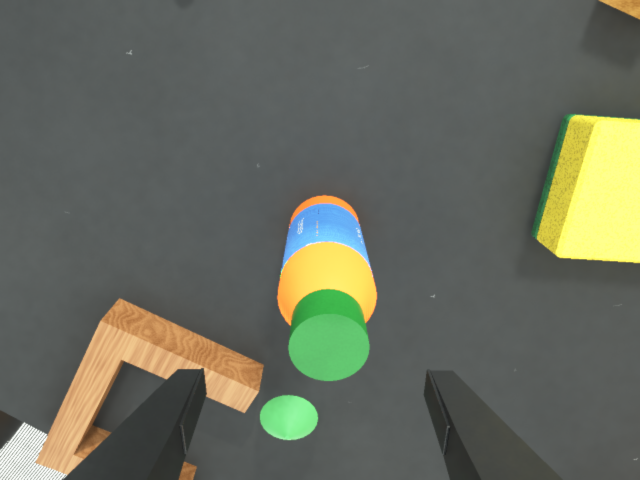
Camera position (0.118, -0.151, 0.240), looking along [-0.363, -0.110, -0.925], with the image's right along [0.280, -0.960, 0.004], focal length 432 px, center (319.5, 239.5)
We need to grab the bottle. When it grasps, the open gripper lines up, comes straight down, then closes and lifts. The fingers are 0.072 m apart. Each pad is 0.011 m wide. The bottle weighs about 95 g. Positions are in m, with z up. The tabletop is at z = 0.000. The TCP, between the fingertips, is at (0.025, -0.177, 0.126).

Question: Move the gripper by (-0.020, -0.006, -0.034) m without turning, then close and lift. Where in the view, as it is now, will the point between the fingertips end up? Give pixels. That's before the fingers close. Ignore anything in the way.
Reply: (316, 366)

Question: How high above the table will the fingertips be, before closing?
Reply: 0.092 m

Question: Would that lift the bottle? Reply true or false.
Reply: false
